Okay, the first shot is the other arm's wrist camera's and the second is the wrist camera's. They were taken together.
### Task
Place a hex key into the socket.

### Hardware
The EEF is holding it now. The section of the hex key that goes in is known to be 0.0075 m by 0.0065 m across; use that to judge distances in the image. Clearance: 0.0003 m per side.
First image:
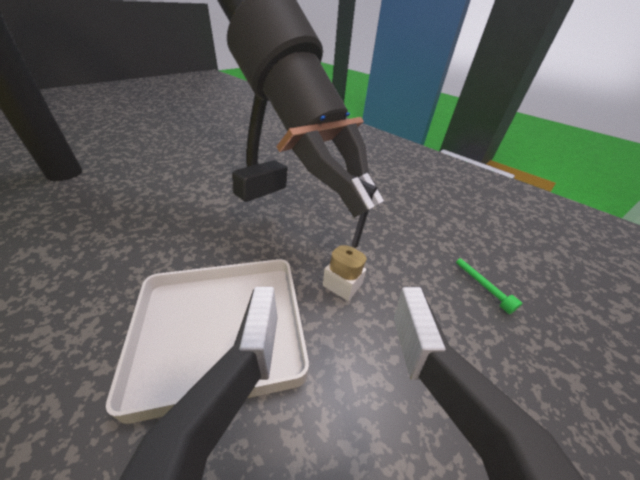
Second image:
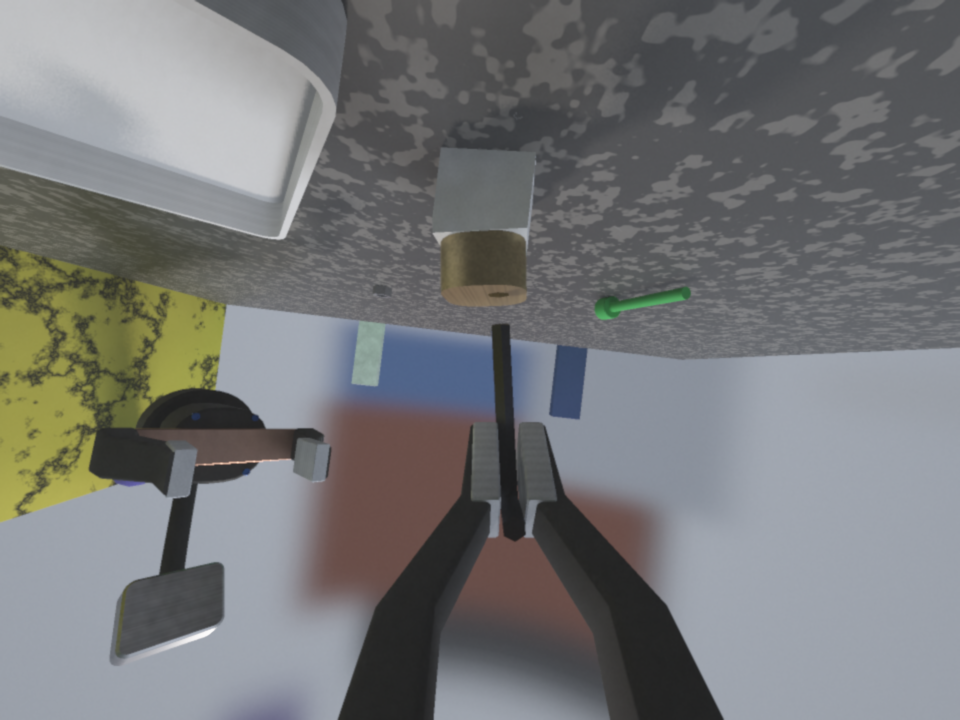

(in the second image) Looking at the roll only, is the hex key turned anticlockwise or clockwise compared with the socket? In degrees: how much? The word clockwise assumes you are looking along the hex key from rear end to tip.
6 degrees clockwise
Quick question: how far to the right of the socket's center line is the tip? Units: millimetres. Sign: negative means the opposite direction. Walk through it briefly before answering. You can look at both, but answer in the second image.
Tip at (500, 324), socket at (498, 294)
Gap along the axis ≈ 10.0 mm
Pushed straight in, it lands at (499, 297)
Its miss has a component of 1.4 px to the right
Scale that way ≈ 2.8 px/mm
Offset = 1.4 / 2.8 = 0.5 mm
=> 0.5
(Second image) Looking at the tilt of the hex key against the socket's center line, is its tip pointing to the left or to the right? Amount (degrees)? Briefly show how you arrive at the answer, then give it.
Tip at (500, 324)
50 mm back along its center line: (506, 463)
If it were straight, that would be at (502, 464)
The difference has a component of 4.7 px to the right
At about 2.8 px/mm, that's 4.7 / 2.8 = 1.7 mm
Its rear end leans asin(1.7 / 50) = 2° that way, so its tip points to the left
=> 2 degrees left
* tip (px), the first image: (354, 246)
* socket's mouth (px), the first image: (349, 252)
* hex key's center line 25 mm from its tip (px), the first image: (360, 225)
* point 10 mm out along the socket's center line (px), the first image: (351, 244)
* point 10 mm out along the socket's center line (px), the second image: (498, 323)
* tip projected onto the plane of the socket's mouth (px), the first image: (352, 253)
